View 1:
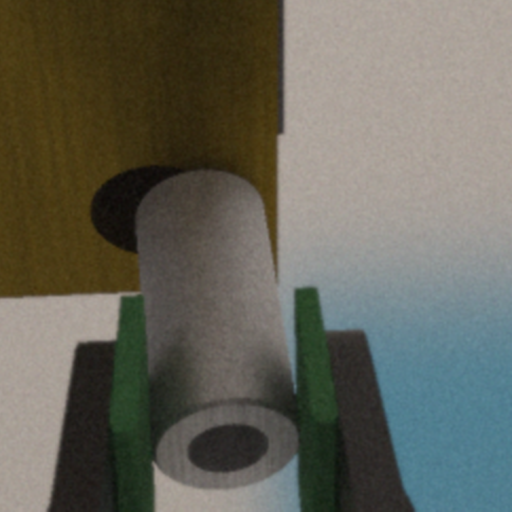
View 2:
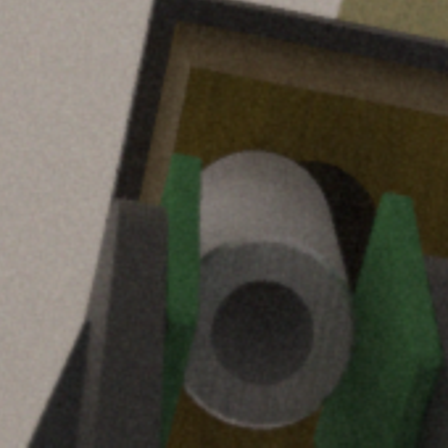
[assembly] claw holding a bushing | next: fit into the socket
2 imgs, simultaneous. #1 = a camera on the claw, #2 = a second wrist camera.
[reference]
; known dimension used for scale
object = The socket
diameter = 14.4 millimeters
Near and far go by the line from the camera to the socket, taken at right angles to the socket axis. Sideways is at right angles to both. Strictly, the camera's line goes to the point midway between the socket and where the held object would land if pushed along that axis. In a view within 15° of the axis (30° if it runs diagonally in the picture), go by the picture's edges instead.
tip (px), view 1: (200,215)
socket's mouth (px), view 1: (155,211)
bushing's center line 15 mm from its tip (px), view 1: (213,329)
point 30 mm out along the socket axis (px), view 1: (152,461)
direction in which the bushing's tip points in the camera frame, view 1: [-0.11, -0.57, 0.82]
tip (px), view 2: (253,229)
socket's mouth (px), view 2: (304,240)
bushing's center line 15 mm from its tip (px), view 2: (258,279)
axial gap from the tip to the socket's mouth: 0.7 mm
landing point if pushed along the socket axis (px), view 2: (253,227)
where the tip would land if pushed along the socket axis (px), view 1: (199,211)
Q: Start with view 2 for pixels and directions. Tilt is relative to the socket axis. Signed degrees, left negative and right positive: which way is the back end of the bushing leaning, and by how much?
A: -3°
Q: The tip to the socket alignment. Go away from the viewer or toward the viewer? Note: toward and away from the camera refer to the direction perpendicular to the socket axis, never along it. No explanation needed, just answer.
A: away
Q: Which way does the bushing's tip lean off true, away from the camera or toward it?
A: Away
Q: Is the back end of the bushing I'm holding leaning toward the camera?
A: Yes.
